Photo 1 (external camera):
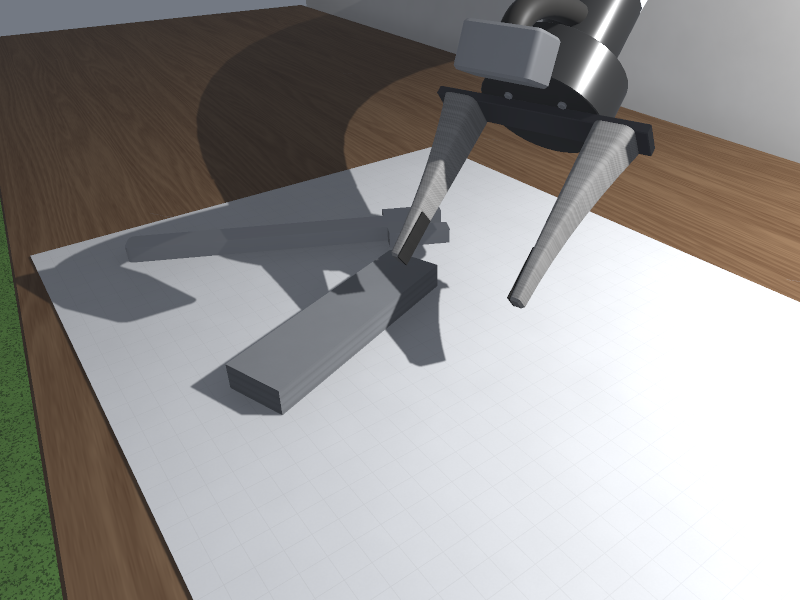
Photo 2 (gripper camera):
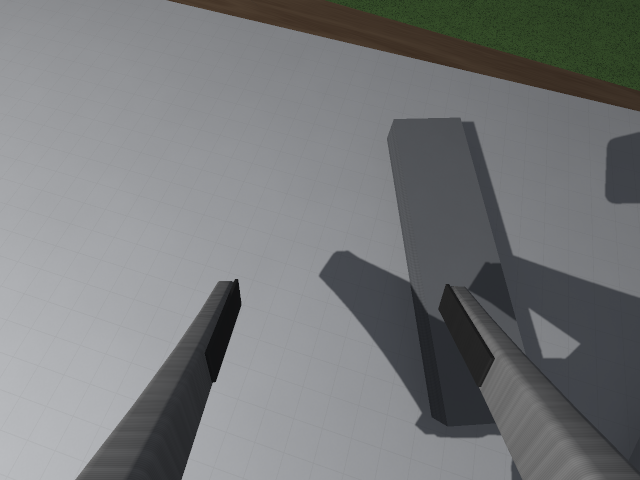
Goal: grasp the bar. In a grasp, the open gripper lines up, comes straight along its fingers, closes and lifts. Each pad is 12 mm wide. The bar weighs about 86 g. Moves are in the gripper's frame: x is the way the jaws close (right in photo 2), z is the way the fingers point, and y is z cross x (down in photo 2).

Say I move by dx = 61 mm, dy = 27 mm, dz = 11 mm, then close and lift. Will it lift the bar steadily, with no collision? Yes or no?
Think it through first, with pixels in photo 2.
Open fingertips: (393, 326) and (555, 329)
Their height above the table: 15 mm
Way in: clear.
The fingers overlap it by 10 mm from their tips.
Width at the pads: 38 mm
Once gripped, the pads press on it about 5° from head-on.
Weight: about 86 g
Center of mass: (447, 248)
The pads can hold that.
Answer: Yes

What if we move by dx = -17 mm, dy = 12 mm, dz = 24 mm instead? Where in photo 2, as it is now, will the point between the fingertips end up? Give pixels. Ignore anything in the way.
(297, 279)

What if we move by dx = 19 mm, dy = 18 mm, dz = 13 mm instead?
(382, 306)

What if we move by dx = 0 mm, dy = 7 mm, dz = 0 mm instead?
(340, 308)

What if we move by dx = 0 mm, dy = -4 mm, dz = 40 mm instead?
(336, 230)

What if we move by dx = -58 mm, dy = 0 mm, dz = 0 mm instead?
(178, 290)

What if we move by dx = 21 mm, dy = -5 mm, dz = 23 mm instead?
(389, 249)
